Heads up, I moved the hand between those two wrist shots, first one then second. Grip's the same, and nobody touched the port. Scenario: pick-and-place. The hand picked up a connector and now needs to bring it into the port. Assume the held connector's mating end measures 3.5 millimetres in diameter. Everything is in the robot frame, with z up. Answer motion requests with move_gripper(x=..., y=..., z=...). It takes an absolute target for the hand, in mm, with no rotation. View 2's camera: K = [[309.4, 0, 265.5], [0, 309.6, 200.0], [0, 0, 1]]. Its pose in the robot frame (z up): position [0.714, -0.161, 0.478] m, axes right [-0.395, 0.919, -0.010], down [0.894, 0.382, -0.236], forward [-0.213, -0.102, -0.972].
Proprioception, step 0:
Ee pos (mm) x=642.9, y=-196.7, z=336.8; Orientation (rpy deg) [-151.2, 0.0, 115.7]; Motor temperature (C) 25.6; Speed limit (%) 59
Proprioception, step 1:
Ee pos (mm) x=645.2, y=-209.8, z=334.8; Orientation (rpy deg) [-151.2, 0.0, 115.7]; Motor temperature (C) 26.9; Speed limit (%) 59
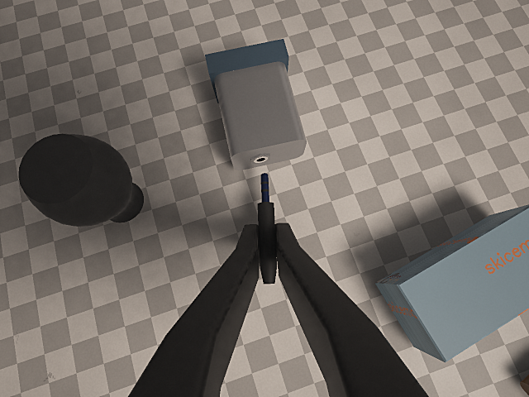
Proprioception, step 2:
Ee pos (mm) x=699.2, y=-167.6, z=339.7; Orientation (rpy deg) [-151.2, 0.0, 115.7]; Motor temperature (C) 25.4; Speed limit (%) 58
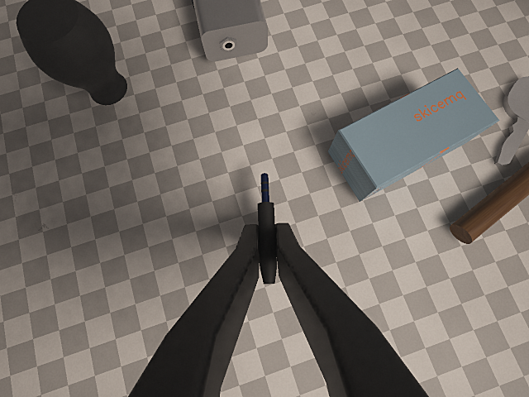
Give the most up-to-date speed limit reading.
58%

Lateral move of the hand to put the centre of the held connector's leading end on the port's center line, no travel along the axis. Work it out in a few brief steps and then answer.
Now at x=699.2, y=-167.6, z=339.7
Move by x=1.3, y=-1.7, z=-5.3
x: 699.2 + 1.3 = 700.5
y: -167.6 - 1.7 = -169.3
z: 339.7 - 5.3 = 334.4
Answer: move_gripper(x=700.5, y=-169.3, z=334.4)
